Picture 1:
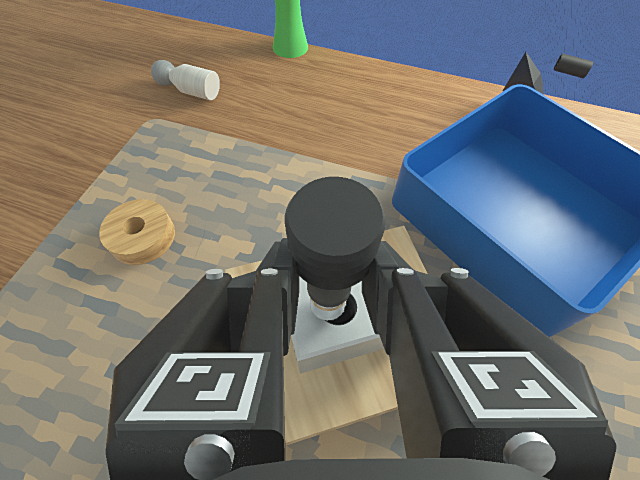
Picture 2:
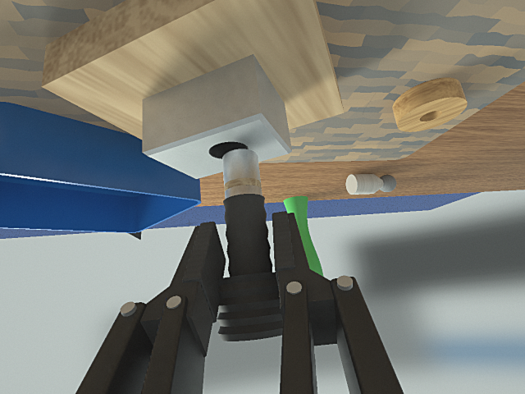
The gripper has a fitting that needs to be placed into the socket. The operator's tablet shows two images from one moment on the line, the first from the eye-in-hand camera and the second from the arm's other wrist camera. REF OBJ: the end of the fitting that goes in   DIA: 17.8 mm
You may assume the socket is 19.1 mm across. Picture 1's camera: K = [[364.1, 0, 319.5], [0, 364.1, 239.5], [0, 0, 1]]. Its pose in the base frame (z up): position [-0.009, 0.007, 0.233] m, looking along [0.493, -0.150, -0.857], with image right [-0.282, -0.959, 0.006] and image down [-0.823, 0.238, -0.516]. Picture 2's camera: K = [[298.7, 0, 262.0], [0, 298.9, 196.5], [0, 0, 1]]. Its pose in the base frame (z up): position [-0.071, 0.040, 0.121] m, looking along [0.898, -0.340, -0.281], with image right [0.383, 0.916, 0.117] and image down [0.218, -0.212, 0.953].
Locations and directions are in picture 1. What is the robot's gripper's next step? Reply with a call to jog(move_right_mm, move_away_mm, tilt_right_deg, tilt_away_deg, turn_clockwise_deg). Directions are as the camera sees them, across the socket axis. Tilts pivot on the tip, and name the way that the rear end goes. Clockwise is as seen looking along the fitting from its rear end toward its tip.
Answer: jog(5.3, 0.6, 0, 2, 0)
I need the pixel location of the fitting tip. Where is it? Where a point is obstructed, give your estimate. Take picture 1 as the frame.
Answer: (327, 303)
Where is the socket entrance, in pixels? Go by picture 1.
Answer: (337, 306)
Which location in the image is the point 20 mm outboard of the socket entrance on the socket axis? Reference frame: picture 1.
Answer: (339, 291)
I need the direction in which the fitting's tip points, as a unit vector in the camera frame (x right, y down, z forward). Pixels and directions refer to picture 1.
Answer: [-0.01, 0.49, 0.87]
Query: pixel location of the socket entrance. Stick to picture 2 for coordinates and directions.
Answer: (228, 151)
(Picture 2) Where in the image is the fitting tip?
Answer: (239, 156)
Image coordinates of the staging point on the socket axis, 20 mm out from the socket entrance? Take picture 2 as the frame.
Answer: (232, 188)
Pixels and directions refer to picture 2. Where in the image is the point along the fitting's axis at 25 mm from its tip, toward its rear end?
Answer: (244, 204)
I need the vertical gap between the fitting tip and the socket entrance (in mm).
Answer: 4.2 mm
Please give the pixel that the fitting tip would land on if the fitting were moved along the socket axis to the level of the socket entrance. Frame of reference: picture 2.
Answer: (239, 149)
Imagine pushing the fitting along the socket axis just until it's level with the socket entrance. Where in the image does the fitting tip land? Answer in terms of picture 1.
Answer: (327, 306)
